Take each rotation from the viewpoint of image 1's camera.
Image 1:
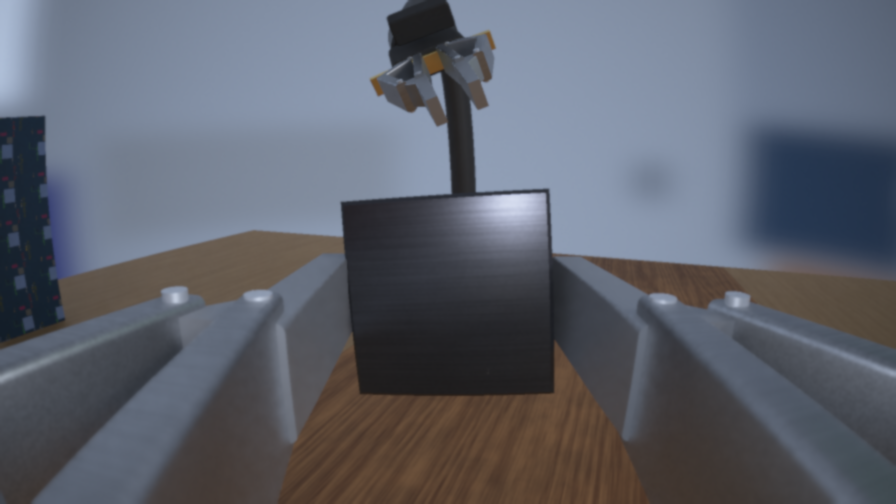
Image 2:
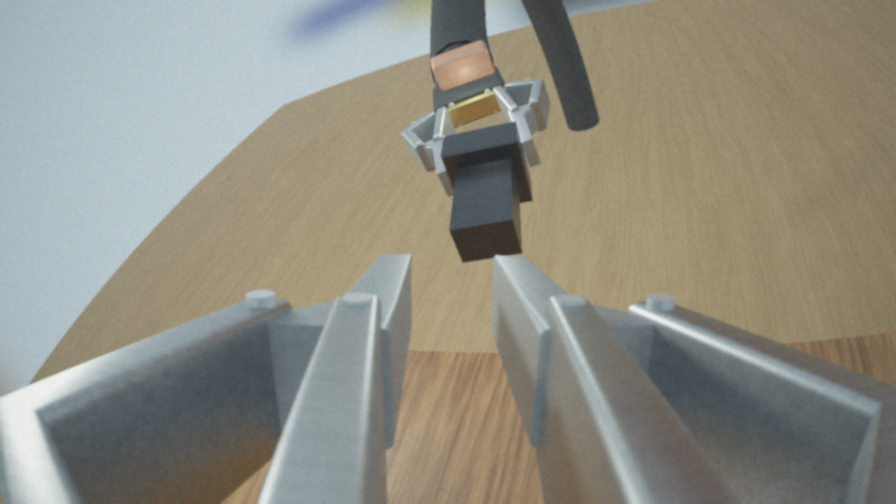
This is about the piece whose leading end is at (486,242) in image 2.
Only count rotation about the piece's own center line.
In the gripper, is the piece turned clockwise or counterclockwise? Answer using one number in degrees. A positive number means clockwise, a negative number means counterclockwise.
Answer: -4.5
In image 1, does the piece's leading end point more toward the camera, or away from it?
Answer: away
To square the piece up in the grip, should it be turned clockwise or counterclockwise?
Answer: clockwise
